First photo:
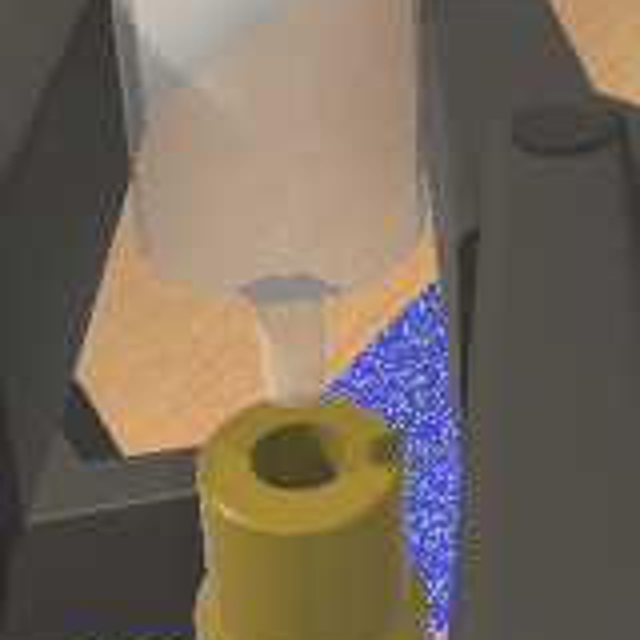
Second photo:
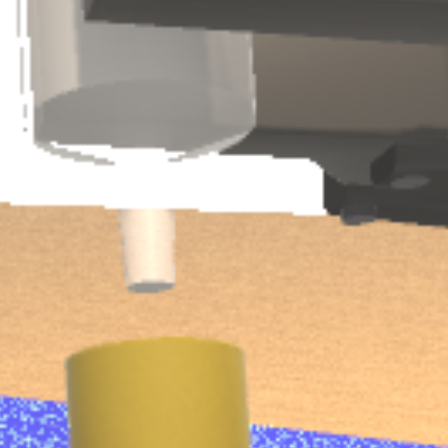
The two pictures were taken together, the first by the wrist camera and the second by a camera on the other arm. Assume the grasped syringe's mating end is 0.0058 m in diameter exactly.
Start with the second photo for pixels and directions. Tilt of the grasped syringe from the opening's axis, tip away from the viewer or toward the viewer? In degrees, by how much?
0.0 degrees
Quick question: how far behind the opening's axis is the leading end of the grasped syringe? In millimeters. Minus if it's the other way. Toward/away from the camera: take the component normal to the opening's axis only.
0
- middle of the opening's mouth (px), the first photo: (300, 455)
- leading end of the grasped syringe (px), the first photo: (295, 389)
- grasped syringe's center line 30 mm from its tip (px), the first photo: (270, 52)
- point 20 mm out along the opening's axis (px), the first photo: (284, 245)
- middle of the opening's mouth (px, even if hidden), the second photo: (154, 354)
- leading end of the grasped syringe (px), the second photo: (150, 287)
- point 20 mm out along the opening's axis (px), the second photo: (141, 148)
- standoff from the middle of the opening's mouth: 7 mm
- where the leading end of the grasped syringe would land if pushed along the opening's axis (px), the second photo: (154, 354)
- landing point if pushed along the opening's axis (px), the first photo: (300, 455)
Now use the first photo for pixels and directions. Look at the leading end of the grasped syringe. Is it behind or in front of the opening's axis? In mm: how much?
0 mm
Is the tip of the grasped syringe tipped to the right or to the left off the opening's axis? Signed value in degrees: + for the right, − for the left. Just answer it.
0.0
